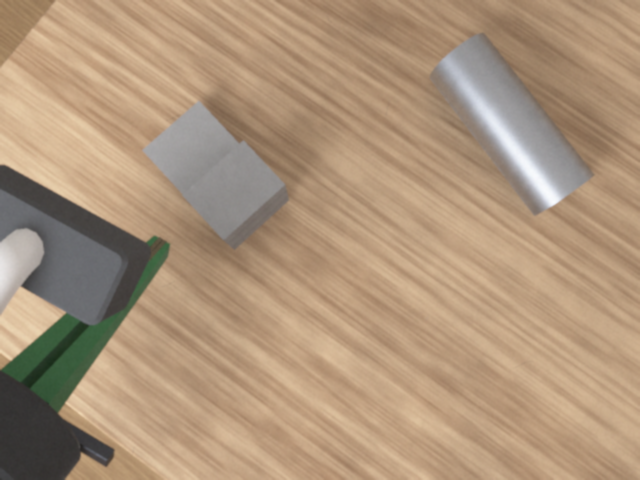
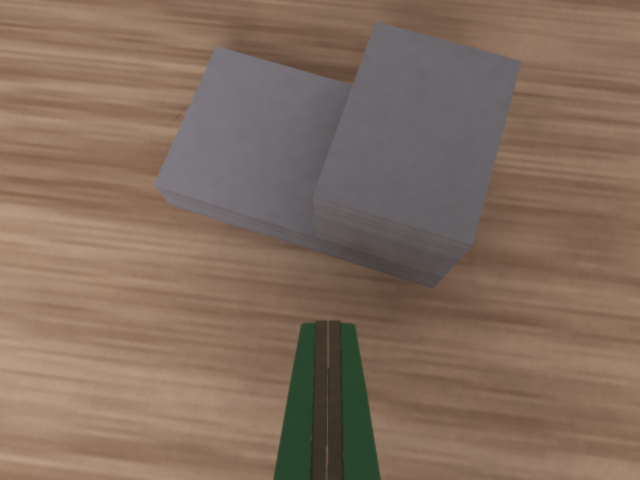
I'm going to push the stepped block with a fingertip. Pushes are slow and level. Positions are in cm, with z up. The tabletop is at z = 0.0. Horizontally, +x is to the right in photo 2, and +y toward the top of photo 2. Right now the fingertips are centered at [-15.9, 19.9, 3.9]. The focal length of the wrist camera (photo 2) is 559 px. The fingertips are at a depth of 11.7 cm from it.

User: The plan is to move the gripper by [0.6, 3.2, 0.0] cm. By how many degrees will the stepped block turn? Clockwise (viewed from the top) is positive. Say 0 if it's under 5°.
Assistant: 0
